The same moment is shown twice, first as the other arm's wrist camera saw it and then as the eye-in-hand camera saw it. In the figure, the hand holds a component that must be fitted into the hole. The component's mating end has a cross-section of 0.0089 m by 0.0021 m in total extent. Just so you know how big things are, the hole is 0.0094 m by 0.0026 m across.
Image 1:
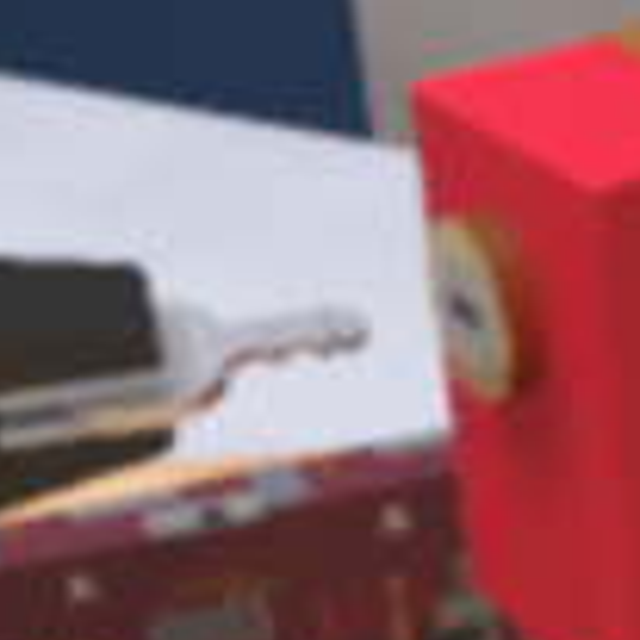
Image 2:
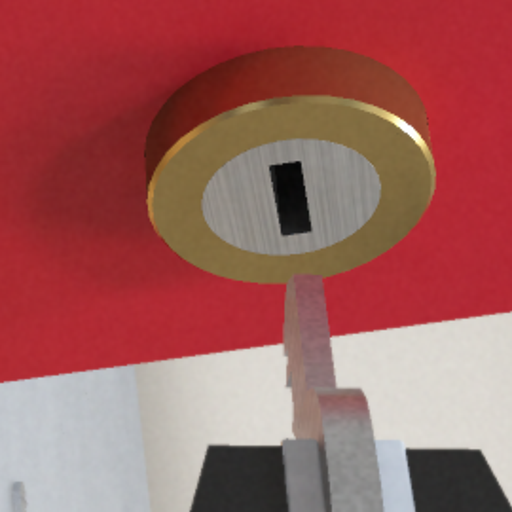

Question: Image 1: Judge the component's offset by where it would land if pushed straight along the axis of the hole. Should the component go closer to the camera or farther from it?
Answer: Closer
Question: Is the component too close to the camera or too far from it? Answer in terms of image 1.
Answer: Too far
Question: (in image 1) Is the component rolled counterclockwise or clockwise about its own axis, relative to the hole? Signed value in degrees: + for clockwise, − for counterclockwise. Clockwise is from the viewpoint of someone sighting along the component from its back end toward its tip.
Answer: +13
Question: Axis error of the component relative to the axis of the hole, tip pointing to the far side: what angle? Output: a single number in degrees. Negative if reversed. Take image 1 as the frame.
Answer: -13
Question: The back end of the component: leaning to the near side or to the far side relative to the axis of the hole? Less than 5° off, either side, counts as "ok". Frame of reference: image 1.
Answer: Far side
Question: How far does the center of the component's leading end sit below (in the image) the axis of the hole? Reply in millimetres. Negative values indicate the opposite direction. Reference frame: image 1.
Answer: -1.2
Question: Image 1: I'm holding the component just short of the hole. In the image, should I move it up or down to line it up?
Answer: down
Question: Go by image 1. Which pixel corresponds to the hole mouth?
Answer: (464, 311)
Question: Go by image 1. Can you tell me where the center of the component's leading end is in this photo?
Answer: (367, 328)
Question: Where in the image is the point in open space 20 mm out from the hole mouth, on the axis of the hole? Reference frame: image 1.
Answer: (320, 351)
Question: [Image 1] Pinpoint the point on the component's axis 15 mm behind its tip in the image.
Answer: (250, 346)
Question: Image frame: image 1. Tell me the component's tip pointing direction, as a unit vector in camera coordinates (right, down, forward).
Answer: [0.98, -0.18, 0.13]
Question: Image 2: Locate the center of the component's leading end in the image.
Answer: (299, 295)
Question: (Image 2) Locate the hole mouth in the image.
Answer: (290, 199)
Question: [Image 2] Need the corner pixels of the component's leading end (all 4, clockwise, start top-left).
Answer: (287, 282), (314, 282), (311, 309), (284, 308)
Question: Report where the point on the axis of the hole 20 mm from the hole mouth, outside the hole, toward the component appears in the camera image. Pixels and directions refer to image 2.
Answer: (312, 398)
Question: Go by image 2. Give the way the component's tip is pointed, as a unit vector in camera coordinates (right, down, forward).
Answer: [0.02, -0.70, 0.71]
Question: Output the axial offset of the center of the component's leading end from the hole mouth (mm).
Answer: 12.3 mm
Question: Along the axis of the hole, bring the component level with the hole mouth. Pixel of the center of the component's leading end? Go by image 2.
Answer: (286, 175)
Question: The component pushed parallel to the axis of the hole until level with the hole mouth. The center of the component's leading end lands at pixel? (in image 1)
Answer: (454, 304)
